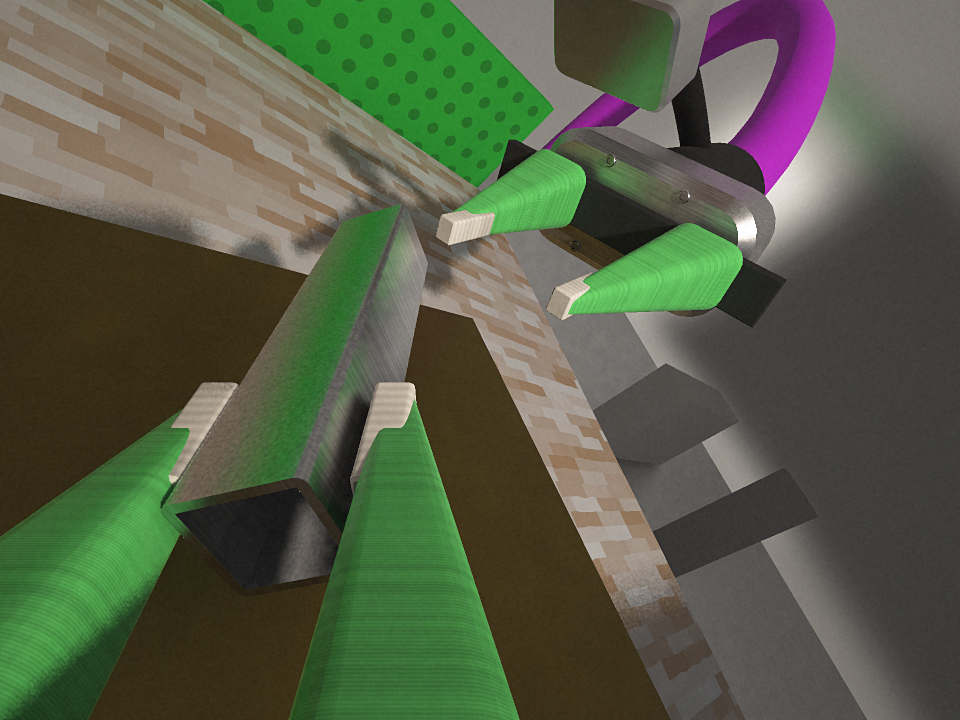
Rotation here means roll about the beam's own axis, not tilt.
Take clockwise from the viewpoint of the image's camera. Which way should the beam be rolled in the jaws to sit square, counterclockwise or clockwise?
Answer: Clockwise
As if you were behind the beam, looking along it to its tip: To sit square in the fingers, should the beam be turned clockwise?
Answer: Yes
